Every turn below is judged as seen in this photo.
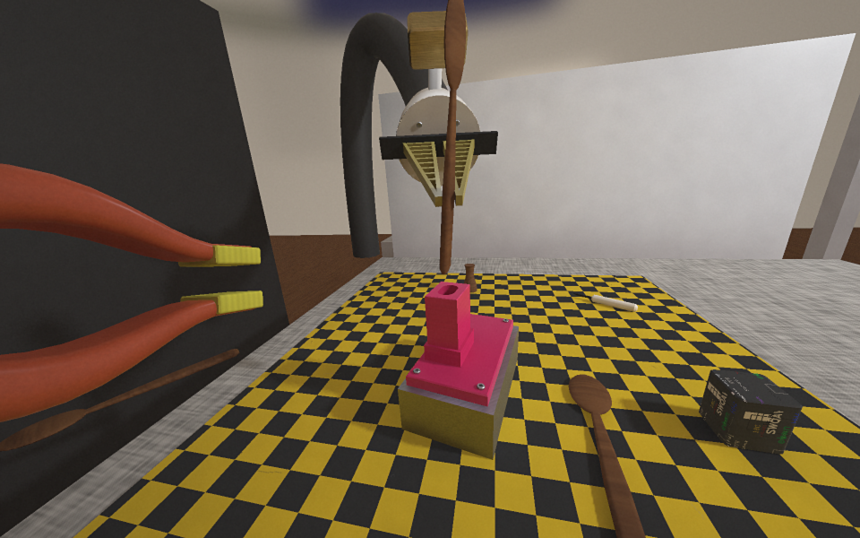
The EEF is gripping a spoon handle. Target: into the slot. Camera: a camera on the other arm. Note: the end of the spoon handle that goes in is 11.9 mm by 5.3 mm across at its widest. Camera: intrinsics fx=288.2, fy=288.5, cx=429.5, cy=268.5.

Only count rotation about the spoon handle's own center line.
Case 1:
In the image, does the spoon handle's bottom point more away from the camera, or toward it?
away
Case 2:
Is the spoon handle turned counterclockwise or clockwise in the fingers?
clockwise
